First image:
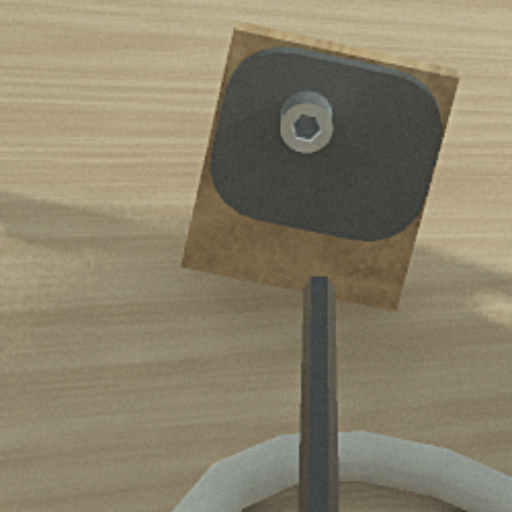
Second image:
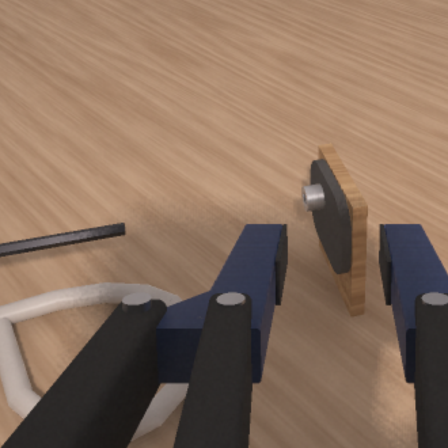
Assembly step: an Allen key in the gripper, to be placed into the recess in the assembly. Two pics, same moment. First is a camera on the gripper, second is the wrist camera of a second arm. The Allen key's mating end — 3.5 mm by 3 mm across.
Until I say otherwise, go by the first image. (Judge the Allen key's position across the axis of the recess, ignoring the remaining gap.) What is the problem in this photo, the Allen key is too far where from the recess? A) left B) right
B
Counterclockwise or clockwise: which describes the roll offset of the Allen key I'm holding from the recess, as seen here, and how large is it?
Counterclockwise, 13°.
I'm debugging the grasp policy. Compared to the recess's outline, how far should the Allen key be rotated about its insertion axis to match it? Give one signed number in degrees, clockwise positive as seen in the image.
13°
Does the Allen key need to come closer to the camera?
No.
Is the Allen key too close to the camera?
Yes.
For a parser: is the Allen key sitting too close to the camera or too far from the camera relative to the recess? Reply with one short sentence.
It is too close to the camera.
